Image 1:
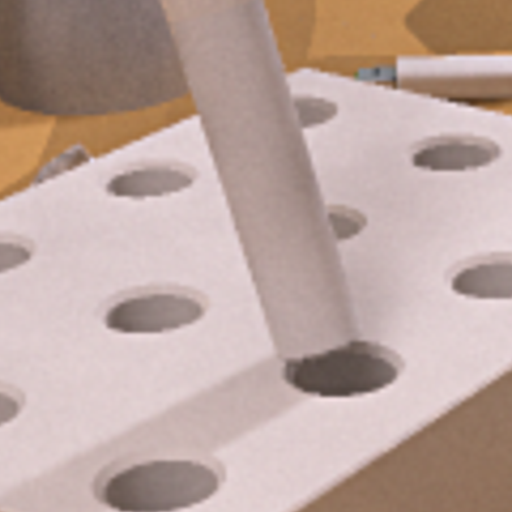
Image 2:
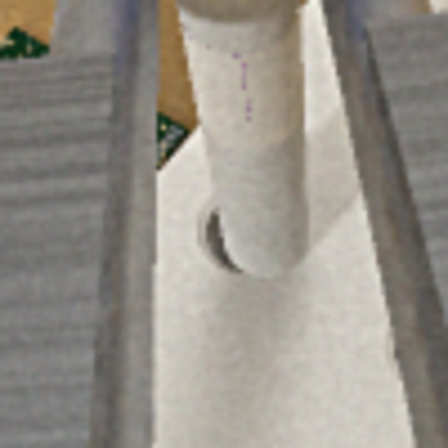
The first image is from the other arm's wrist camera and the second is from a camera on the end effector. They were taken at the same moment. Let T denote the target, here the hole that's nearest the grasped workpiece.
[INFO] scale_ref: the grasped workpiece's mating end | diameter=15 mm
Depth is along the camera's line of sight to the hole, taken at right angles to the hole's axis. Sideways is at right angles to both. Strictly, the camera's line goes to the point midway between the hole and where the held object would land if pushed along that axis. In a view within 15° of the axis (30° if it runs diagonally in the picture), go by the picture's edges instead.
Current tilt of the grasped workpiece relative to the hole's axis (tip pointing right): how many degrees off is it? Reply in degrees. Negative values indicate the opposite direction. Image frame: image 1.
+11
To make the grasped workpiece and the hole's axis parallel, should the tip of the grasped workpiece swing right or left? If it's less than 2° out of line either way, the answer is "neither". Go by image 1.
Left
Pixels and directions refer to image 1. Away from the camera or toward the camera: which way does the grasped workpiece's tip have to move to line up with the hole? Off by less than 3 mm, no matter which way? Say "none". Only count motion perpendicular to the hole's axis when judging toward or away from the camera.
Toward
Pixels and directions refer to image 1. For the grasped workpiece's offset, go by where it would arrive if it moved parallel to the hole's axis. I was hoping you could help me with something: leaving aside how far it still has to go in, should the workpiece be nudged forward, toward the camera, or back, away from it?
forward
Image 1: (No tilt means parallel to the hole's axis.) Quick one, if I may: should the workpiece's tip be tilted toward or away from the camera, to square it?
Away
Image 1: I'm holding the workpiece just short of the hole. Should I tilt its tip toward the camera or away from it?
Away from the camera.
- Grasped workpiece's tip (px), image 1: [321, 346]
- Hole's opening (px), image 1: [344, 368]
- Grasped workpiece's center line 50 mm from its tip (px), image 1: [227, 48]
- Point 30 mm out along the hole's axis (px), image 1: [327, 197]
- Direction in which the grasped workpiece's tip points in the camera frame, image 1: [0.23, 0.87, 0.44]
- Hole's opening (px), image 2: [249, 222]
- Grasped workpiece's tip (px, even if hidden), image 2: [266, 239]
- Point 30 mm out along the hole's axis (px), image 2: [203, 134]
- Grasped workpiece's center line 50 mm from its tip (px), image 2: [253, 120]
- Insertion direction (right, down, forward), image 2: [0.30, 0.66, 0.69]
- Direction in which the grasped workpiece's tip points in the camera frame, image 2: [0.10, 0.56, 0.82]
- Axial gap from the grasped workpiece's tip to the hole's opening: 2 mm
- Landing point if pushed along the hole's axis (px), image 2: [269, 244]
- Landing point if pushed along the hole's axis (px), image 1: [322, 356]
